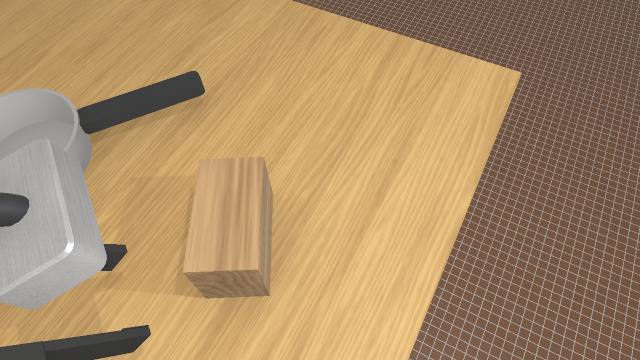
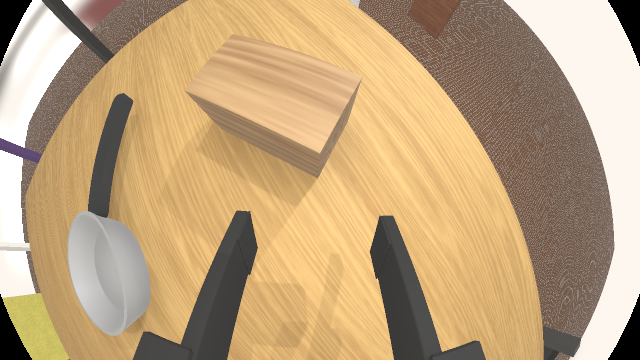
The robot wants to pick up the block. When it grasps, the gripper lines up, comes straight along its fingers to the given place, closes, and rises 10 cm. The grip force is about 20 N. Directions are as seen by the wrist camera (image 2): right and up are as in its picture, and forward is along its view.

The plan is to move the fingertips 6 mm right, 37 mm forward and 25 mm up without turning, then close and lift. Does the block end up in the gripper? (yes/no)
no

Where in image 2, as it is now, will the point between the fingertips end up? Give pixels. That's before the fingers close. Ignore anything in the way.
(326, 177)

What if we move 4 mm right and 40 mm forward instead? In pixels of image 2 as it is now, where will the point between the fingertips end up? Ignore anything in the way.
(322, 218)

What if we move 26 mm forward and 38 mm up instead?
(315, 154)

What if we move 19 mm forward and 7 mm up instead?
(315, 212)

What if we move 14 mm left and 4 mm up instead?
(283, 225)

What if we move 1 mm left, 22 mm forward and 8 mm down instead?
(314, 237)

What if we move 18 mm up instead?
(314, 192)

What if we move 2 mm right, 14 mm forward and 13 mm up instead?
(319, 202)
